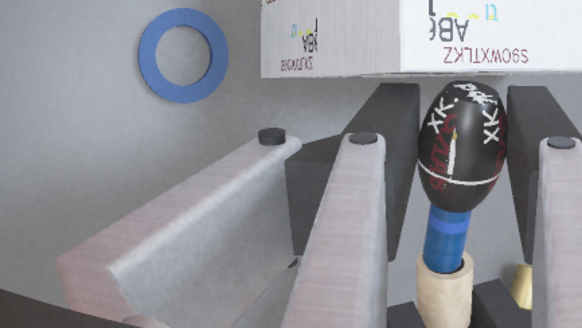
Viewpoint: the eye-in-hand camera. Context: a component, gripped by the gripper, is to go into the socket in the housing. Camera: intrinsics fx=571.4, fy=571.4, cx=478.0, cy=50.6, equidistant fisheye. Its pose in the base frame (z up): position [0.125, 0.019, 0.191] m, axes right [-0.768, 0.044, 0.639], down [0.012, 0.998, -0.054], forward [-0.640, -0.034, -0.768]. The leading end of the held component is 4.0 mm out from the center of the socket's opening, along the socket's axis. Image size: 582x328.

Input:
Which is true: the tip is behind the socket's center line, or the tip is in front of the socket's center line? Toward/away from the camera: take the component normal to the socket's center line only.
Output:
In front
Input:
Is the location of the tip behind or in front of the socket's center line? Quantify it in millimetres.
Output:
In front, 4 mm
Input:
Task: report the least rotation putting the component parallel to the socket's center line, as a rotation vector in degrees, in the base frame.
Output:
[7, 2, 3]
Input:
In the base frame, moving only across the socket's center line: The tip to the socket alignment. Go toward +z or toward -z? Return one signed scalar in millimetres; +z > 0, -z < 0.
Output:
-3
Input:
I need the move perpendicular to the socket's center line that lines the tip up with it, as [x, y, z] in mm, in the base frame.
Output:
[-3.3, -1.3, -2.7]
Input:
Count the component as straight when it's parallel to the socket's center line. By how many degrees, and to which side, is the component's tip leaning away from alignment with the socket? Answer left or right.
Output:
7 degrees, left
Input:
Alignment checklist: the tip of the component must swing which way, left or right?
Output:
right
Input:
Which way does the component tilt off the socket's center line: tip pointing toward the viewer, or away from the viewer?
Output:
Away
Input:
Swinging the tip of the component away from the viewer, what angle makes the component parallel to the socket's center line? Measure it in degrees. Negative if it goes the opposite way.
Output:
-3
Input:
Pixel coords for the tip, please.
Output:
(441,260)
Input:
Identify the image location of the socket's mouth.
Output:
(445,262)
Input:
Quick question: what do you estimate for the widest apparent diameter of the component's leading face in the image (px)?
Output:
37 px
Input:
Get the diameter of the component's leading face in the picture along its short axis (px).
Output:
23 px
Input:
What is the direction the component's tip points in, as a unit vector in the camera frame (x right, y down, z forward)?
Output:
[-0.17, 0.93, 0.32]
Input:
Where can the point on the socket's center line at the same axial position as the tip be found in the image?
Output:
(445,250)
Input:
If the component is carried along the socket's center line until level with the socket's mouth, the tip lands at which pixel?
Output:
(441,271)
